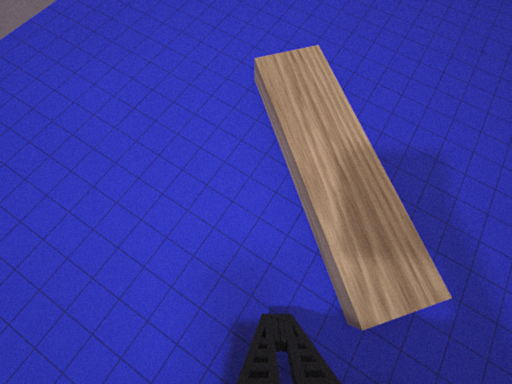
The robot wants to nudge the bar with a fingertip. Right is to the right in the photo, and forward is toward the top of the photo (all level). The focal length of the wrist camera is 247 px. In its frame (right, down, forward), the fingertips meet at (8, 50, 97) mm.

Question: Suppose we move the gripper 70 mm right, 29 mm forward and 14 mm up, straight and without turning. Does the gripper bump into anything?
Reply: Yes

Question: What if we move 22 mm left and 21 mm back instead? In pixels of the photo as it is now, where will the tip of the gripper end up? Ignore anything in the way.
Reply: (219, 382)

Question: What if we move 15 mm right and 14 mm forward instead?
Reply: (311, 280)

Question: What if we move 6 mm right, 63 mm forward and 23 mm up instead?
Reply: (291, 150)

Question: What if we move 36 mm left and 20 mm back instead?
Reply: (180, 379)
